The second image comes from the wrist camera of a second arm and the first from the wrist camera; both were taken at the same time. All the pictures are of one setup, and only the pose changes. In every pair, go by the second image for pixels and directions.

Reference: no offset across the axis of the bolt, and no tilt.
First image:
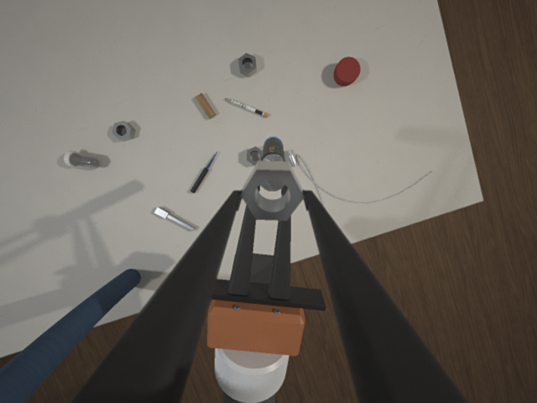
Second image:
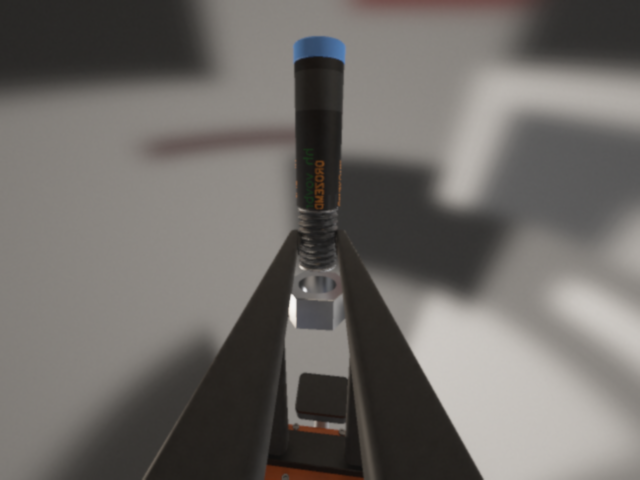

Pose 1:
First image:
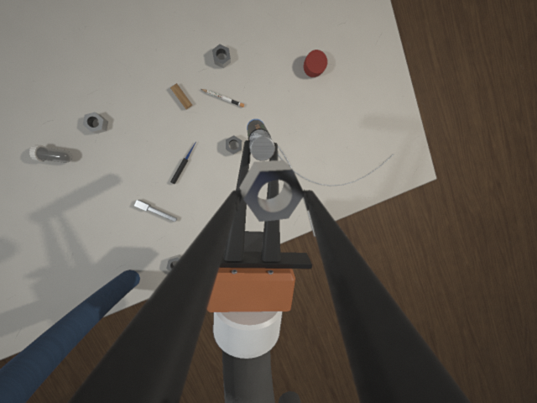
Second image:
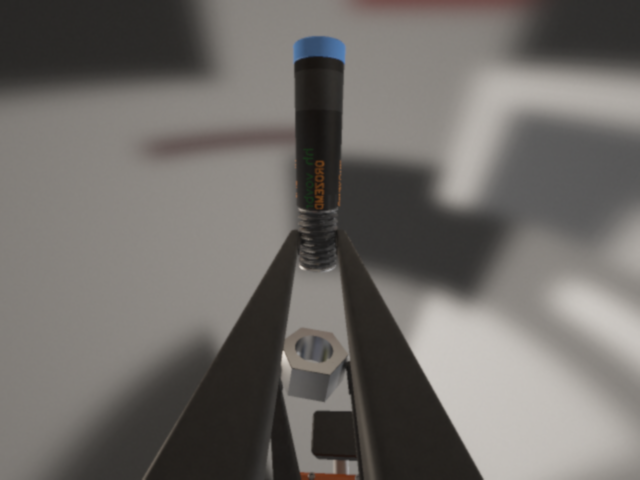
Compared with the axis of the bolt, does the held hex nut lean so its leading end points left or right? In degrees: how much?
8 degrees right

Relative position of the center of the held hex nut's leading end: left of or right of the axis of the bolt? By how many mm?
1.4 mm left

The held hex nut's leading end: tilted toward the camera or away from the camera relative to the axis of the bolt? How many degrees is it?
0 degrees

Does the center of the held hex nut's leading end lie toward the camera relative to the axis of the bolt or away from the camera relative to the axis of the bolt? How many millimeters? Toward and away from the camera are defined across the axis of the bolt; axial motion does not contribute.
12.7 mm toward

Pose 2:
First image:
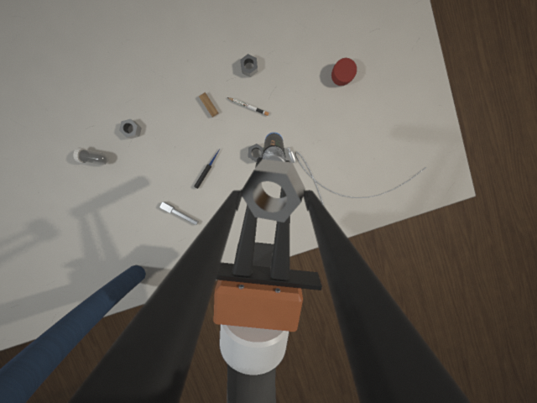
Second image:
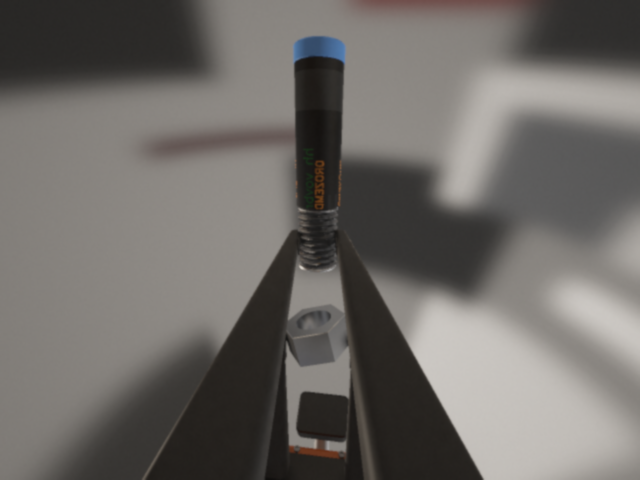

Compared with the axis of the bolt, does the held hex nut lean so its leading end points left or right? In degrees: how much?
14 degrees left

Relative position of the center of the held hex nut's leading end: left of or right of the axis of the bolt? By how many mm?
2.0 mm left

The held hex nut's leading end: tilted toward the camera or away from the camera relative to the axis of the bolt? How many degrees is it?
7 degrees away

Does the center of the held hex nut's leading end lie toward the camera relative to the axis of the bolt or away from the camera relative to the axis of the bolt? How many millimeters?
0.2 mm away

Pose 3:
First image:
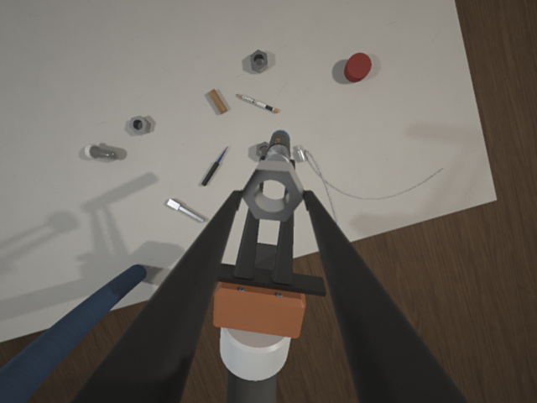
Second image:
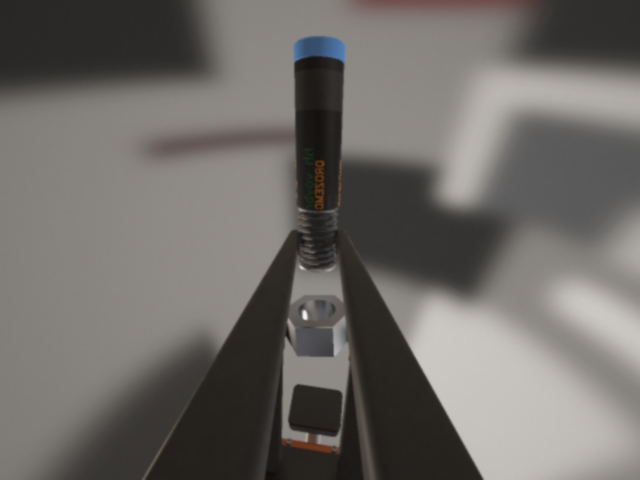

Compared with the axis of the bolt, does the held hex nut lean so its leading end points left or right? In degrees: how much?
4 degrees left

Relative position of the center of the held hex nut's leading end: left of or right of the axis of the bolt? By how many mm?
0.2 mm left

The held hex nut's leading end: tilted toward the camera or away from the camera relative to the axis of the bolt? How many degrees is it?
1 degree away

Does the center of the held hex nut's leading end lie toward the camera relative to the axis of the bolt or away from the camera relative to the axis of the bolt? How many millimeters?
3.8 mm toward

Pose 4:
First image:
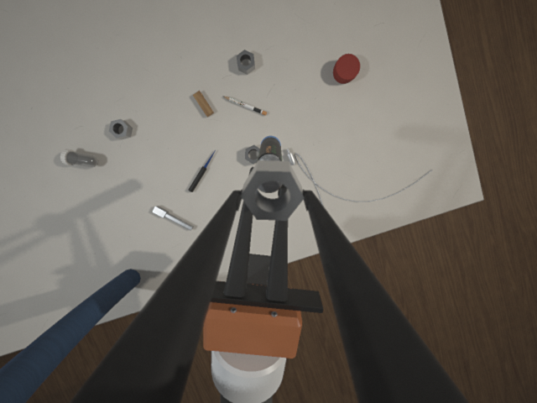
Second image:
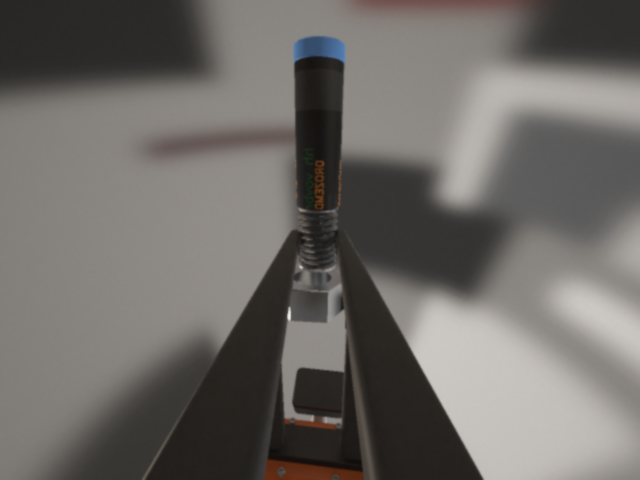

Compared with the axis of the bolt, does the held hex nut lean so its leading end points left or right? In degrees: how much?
0 degrees

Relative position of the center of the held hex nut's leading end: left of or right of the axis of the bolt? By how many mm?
2.7 mm left

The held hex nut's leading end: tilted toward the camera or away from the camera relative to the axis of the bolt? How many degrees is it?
2 degrees away

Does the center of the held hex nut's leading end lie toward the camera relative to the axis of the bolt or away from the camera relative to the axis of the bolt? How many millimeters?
0.4 mm away
